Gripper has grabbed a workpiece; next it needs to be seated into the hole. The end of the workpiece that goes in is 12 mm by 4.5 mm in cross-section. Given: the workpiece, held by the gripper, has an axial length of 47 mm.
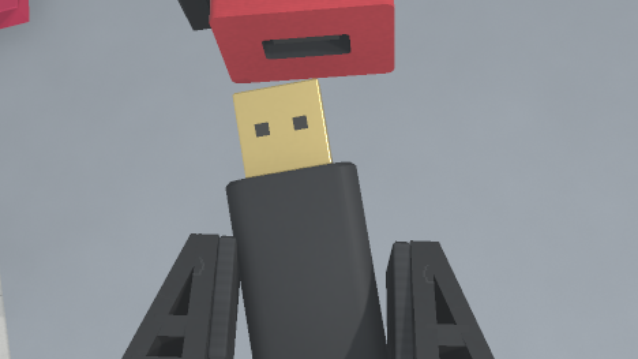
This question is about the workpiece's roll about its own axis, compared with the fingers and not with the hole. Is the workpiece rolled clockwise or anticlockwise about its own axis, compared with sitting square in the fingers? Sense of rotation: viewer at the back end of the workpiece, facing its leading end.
anticlockwise
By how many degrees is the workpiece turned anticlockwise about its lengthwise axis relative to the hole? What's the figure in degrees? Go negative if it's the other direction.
1
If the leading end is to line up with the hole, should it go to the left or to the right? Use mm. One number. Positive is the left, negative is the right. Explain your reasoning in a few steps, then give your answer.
Leading end at [276, 88], hole at [306, 47]
Gap along the axis ≈ 7.8 mm
Pushed straight in, it lands at [276, 40]
Its miss has a component of 30.5 px to the left
Scale that way ≈ 6.92 px/mm
Offset = 30.5 / 6.92 = 4.4 mm
Final answer: -4.4
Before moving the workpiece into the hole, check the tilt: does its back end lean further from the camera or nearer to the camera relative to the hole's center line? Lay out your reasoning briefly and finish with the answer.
If it were straight, the workpiece would be seen about 60° from end-on
It's seen about 78° from end-on
Its back end leans 78 - 60 = 18° further from the camera, so its leading end points nearer to the camera
Final answer: further
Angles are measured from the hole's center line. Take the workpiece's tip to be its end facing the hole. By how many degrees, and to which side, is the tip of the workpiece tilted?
9° to the left
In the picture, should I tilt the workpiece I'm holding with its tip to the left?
No
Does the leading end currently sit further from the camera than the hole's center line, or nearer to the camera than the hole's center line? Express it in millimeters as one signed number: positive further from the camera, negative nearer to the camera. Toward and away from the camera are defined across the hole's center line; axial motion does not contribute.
-1.8
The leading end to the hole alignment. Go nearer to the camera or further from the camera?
further
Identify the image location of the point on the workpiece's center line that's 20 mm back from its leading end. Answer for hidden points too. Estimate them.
[299, 230]
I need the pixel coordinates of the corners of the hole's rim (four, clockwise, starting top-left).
[261, 40], [349, 33], [351, 53], [266, 59]
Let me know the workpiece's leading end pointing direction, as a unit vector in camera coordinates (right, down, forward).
[-0.16, -0.98, 0.07]
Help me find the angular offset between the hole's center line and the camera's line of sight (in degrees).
57°
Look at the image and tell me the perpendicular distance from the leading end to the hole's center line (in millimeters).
4.8 mm
